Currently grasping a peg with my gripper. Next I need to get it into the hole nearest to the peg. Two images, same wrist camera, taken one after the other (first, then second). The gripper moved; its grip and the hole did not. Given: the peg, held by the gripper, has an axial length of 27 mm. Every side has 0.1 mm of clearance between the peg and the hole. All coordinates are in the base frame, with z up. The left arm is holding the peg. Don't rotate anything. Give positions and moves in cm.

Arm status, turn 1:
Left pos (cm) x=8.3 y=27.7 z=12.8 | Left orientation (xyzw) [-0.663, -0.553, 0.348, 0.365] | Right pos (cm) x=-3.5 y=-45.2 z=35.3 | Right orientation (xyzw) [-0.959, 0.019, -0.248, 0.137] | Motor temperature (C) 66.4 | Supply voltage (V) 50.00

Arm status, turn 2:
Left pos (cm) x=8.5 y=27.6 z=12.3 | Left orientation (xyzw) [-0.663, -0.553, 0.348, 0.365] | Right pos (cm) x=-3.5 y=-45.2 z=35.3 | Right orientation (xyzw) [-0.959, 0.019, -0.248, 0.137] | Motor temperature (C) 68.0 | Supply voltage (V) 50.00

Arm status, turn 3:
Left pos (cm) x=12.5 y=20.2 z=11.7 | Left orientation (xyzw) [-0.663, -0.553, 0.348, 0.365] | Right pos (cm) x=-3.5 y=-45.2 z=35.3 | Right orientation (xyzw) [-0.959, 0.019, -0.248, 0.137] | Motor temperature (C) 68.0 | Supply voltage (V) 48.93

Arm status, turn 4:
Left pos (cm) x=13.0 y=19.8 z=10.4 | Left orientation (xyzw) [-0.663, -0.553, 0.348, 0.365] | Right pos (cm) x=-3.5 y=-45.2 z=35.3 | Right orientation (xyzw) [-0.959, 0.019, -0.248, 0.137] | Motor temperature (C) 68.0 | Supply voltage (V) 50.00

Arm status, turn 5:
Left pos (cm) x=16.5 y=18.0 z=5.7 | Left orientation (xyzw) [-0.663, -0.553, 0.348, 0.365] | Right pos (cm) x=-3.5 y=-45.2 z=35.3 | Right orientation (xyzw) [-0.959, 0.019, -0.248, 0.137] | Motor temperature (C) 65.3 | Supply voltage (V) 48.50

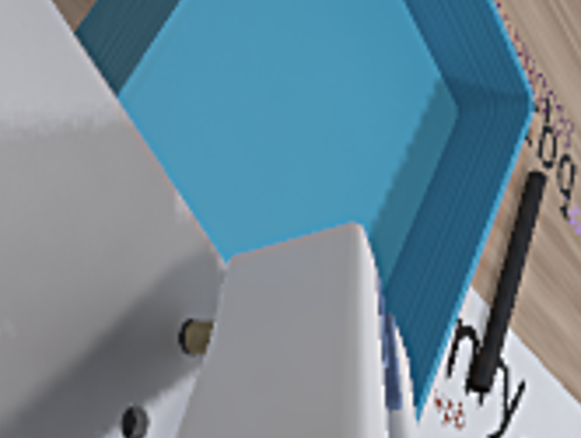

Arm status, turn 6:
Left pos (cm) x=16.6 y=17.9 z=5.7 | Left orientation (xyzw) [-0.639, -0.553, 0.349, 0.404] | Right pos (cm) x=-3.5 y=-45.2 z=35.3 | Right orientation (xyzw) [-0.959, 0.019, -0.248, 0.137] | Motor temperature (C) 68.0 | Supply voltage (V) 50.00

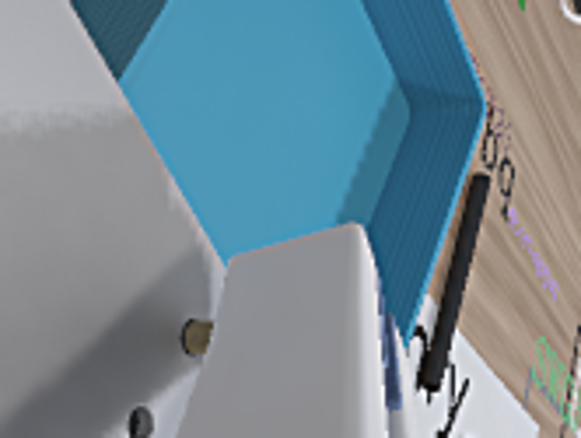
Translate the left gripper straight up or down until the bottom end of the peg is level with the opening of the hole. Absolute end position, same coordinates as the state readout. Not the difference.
x=16.6 y=17.9 z=5.7
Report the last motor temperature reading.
68.0 C
